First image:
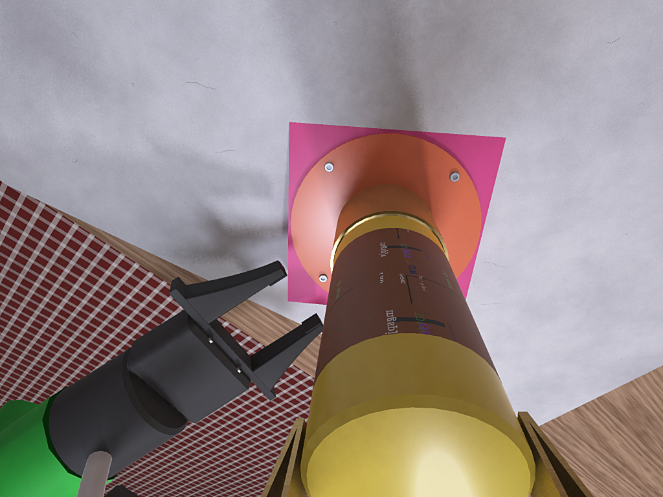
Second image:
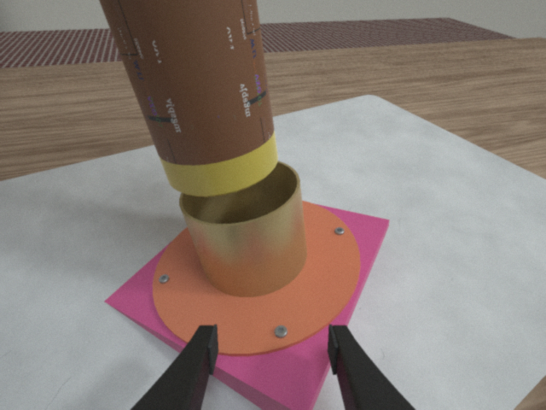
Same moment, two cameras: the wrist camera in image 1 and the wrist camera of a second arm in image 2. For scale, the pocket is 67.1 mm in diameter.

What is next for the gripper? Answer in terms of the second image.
Move the grasped can 6 mm to the right and 3 mm toward the viewer. Then slide it straight in.
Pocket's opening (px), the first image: (388, 266)
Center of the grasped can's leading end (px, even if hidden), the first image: (388, 266)
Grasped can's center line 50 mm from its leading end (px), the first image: (395, 319)
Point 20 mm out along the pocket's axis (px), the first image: (390, 283)
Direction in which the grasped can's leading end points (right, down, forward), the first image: [0.08, -0.42, 0.90]
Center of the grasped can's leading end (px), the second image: (224, 167)
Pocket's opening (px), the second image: (239, 186)
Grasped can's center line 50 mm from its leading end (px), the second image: (200, 74)
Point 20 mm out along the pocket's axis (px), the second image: (232, 155)
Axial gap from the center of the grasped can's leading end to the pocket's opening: 13 mm
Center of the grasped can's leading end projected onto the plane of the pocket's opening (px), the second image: (228, 186)
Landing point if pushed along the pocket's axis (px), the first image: (387, 256)
